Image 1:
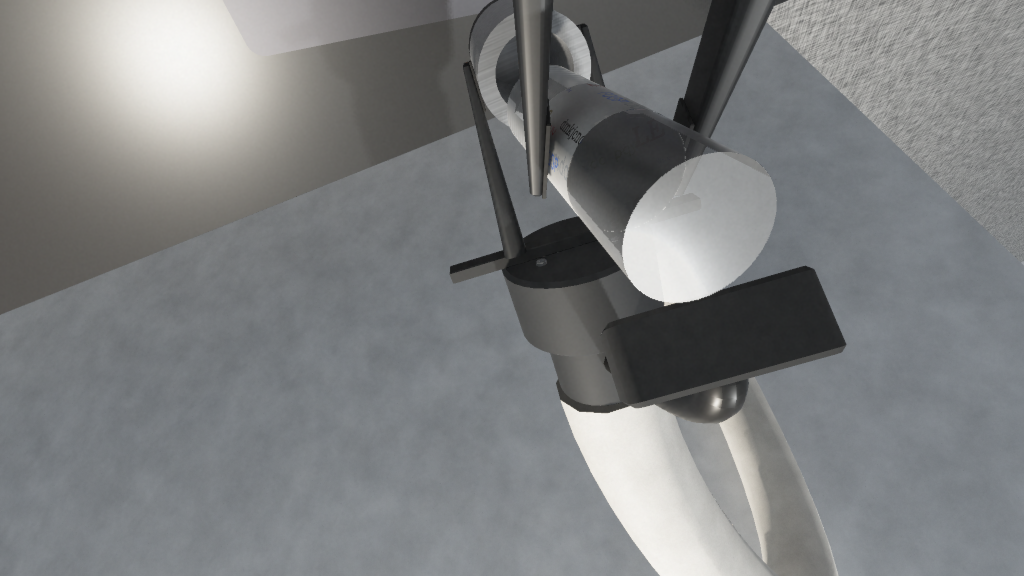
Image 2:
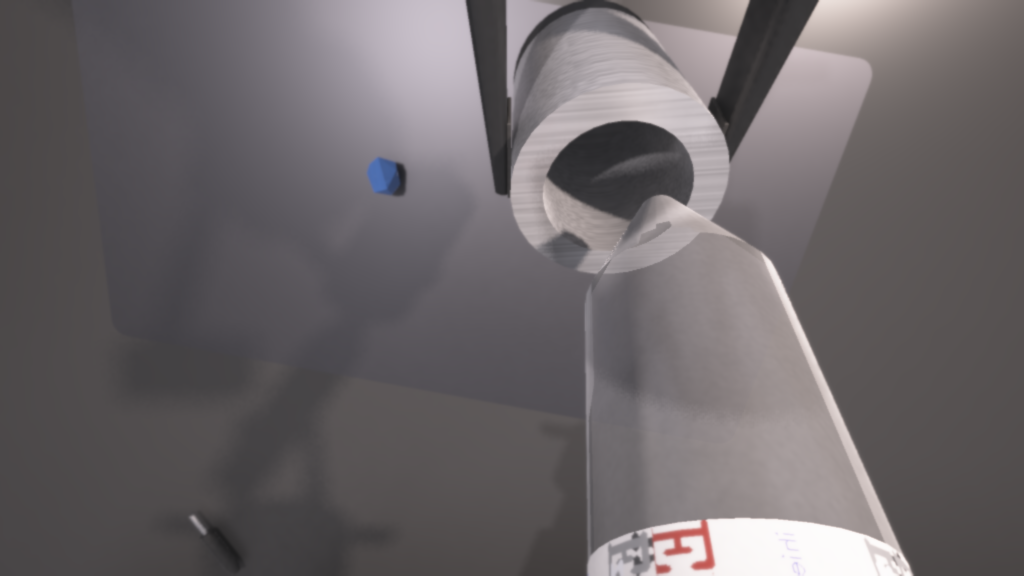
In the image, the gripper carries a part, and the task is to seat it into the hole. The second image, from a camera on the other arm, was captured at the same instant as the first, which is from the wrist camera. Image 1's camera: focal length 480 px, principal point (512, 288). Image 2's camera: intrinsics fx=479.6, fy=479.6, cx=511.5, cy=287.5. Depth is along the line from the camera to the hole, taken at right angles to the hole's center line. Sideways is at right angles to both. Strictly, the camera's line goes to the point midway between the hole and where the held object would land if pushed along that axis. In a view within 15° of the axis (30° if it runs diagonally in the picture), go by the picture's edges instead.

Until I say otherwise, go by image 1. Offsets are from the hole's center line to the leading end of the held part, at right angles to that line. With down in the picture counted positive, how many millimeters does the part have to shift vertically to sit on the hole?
-4.7 mm
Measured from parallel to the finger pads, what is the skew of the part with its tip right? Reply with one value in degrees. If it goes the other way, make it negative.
-12
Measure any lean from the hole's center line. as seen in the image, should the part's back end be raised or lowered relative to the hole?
it should be lowered.
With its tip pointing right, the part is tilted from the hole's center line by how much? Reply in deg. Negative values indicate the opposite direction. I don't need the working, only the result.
-4
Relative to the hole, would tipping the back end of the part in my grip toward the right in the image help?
No
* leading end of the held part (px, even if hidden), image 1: (529, 95)
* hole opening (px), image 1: (535, 73)
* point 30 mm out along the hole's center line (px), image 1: (550, 93)
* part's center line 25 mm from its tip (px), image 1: (548, 110)
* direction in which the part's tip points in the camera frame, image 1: [-0.20, -0.52, 0.83]
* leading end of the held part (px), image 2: (658, 210)
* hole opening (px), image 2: (617, 192)
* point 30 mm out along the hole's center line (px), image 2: (646, 296)
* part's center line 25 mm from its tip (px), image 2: (680, 315)
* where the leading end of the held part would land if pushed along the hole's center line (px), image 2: (645, 176)
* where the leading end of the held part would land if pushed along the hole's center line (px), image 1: (524, 87)
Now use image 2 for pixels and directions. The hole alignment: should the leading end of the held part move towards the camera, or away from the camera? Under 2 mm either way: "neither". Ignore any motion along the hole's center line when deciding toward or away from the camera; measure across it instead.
neither
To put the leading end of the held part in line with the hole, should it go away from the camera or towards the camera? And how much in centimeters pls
0.11 cm away
